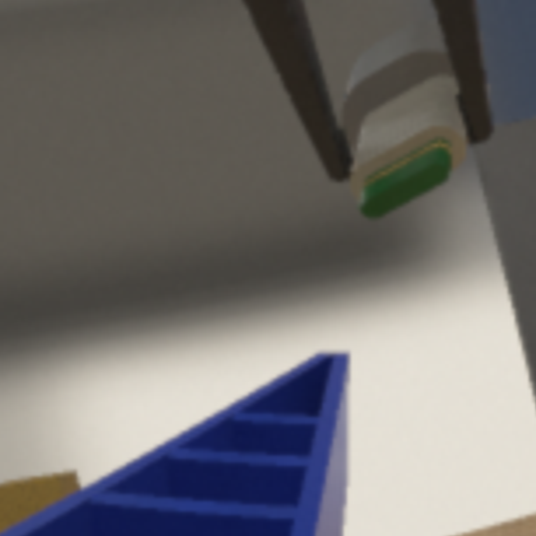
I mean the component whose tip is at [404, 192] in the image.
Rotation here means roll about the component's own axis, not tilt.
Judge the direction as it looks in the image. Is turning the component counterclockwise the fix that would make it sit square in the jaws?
No
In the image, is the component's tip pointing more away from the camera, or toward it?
Toward
